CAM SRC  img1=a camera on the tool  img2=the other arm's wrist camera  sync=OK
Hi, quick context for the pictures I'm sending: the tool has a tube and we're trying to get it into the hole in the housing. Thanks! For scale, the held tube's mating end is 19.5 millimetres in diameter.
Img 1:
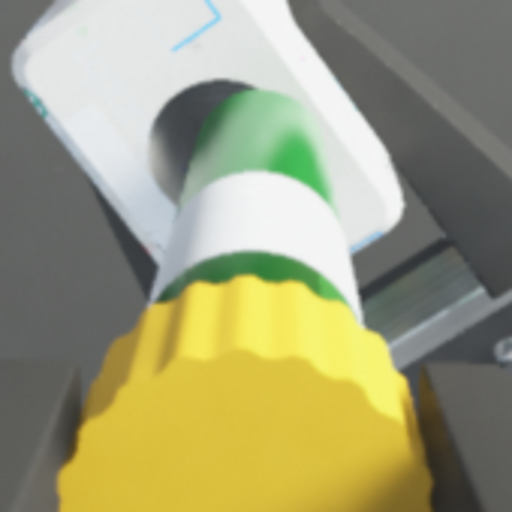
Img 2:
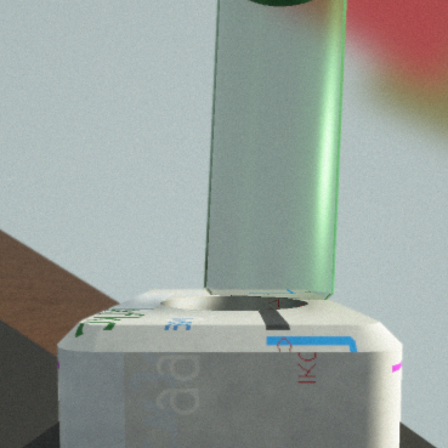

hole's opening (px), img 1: (221, 151)
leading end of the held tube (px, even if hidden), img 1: (260, 151)
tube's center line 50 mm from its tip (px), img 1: (256, 259)
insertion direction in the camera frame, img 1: [0.01, -0.26, 0.97]
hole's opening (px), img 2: (234, 302)
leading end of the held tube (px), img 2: (267, 297)
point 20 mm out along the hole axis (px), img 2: (234, 173)
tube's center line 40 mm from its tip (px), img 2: (279, 34)
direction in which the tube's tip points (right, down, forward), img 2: [-0.05, 1.00, -0.02]
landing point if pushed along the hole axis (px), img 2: (267, 304)
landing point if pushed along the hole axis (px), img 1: (260, 149)
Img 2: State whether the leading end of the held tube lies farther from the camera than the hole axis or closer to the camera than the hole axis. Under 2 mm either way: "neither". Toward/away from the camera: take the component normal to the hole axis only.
closer
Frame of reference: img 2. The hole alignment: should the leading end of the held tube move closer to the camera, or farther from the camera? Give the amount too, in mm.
farther, 2.9 mm
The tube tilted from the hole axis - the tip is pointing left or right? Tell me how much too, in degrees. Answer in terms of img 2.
left, 2 degrees
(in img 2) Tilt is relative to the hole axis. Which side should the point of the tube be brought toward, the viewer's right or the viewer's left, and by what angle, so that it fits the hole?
The viewer's right, 2°
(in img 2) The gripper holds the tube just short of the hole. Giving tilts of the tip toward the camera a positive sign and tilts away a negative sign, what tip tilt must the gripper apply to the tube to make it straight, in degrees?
-5°
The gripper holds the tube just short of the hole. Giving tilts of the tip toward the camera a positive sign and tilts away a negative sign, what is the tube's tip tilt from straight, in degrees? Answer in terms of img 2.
+5°
